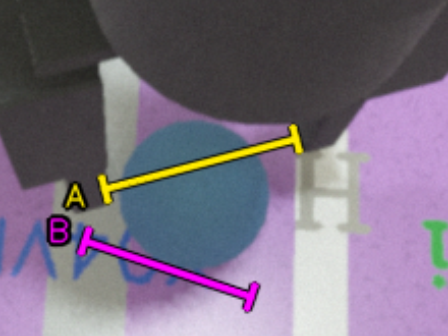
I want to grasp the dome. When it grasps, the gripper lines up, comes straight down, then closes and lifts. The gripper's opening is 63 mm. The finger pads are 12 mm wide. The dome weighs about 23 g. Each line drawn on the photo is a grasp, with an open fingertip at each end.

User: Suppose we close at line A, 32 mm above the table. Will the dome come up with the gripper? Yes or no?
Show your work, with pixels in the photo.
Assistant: Open fingertips: (104, 189) and (296, 138)
Way in: clear.
Between the pads: nothing. They close 5 mm short of it.
Answer: No
